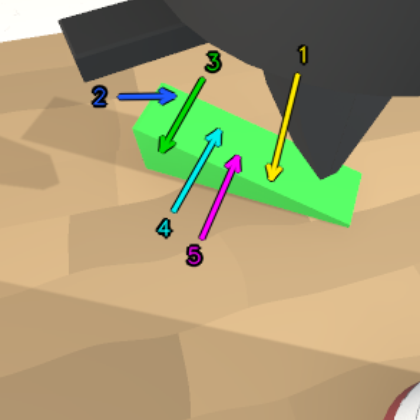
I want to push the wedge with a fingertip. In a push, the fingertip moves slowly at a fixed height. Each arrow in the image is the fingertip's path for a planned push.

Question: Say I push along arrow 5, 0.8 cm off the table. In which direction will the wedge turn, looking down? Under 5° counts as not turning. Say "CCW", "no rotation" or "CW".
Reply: CCW

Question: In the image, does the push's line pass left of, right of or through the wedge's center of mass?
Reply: Right of it

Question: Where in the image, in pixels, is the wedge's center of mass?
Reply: [226, 152]

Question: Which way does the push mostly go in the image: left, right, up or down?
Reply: up

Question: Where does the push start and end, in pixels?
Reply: From [202, 237] to [237, 157]
